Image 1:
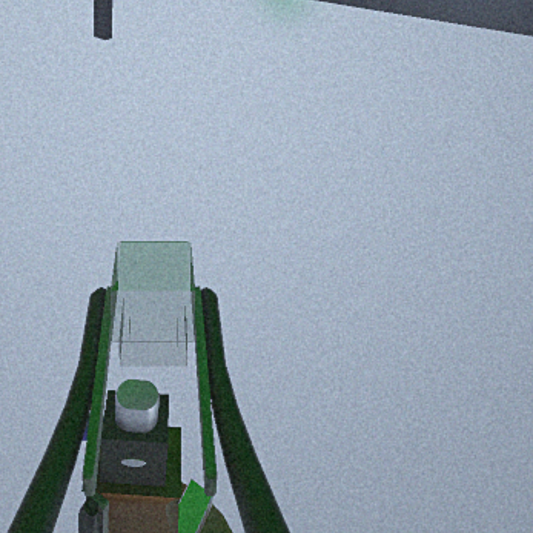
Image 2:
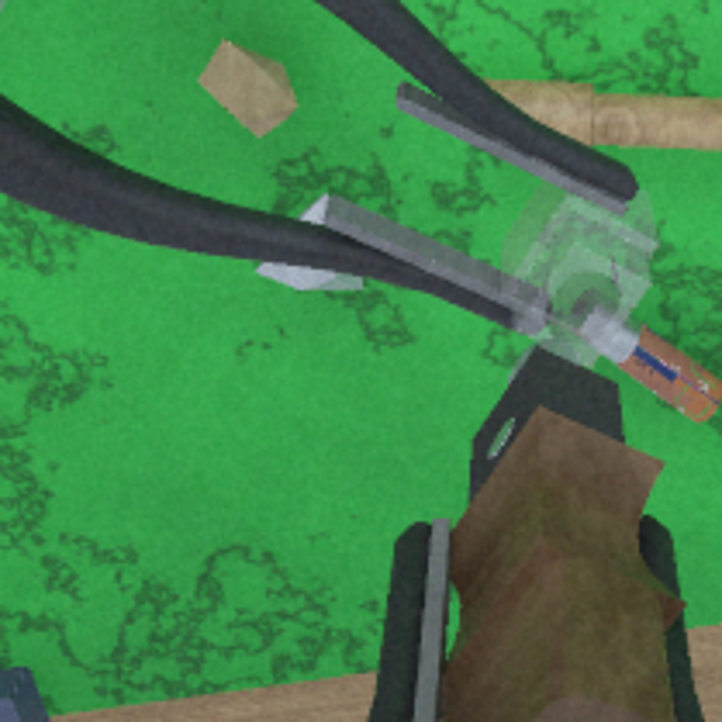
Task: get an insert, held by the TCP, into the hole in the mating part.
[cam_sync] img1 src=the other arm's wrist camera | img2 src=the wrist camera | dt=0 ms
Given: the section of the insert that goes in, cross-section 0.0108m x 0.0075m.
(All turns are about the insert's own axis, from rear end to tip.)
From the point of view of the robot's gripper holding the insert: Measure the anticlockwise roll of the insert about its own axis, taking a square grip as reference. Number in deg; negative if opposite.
-31.0
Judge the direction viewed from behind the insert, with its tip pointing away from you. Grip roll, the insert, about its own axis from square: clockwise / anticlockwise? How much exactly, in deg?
Clockwise, 31.0°
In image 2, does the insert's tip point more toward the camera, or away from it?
Away
